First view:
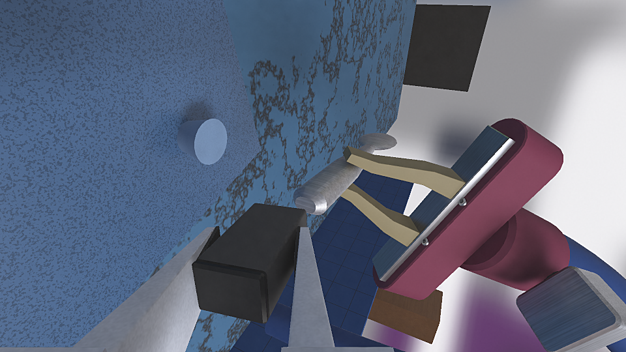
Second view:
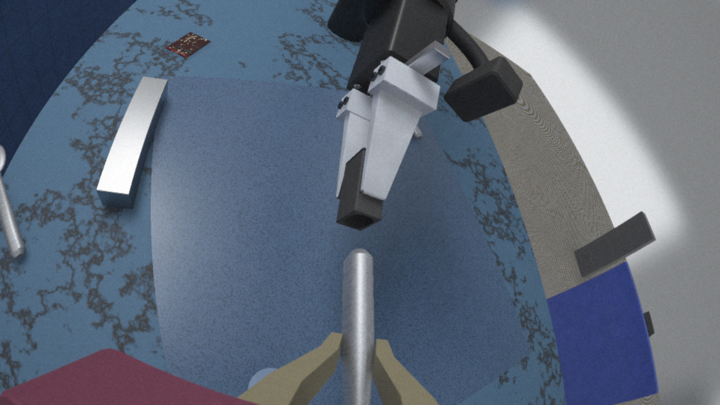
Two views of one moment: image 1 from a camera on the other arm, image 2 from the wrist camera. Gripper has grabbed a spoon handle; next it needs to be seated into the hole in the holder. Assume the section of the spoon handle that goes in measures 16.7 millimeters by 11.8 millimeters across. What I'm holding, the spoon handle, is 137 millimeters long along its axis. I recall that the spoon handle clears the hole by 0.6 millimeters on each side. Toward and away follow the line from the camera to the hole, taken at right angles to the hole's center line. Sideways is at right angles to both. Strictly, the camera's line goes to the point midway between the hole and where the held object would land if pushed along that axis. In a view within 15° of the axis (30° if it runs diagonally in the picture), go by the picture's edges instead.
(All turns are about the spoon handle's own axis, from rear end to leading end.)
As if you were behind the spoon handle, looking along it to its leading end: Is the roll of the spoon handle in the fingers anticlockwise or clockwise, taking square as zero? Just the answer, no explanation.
clockwise

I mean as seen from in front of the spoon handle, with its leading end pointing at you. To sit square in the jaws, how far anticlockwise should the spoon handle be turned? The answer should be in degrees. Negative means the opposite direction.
-24.0
